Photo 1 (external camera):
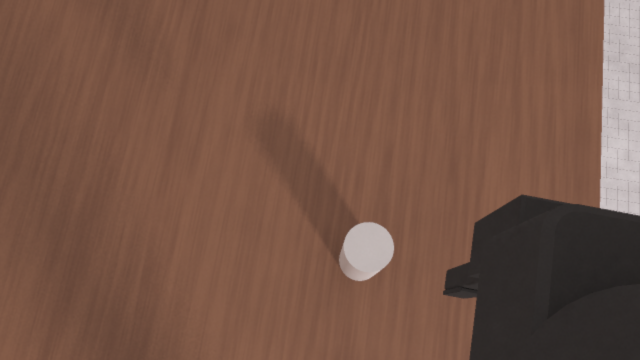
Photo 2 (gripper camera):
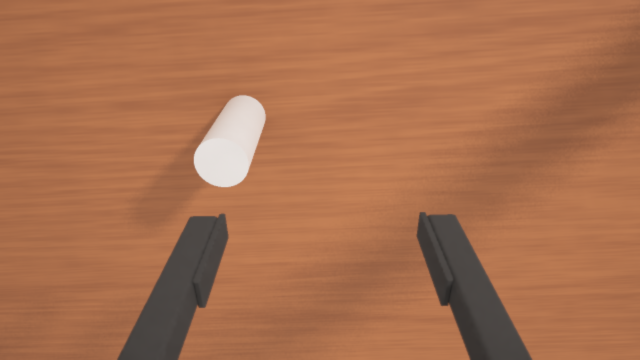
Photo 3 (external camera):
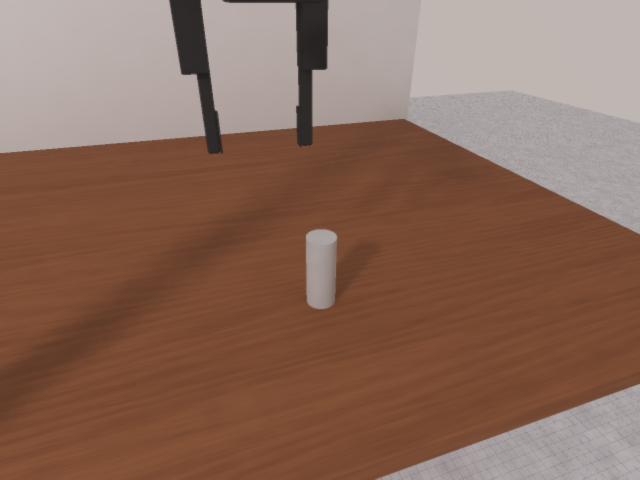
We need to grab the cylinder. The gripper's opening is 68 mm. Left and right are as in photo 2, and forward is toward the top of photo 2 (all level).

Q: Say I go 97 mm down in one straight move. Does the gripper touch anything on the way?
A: No
